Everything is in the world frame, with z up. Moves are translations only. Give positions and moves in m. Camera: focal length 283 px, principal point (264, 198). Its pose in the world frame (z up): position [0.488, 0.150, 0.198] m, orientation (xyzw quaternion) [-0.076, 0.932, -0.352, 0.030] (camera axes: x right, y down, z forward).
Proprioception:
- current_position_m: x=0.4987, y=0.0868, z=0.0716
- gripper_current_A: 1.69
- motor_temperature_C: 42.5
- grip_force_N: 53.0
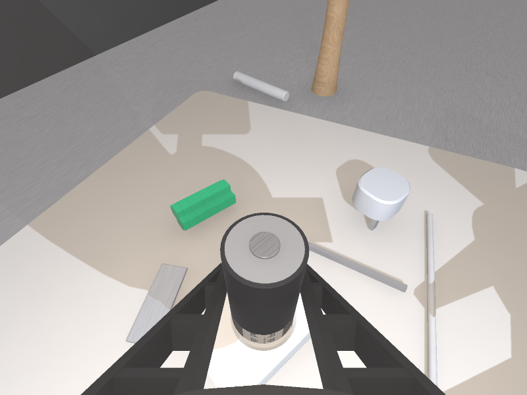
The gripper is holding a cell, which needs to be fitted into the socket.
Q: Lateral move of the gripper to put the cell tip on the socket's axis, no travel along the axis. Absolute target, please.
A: x=0.4992, y=0.0812, z=0.0716
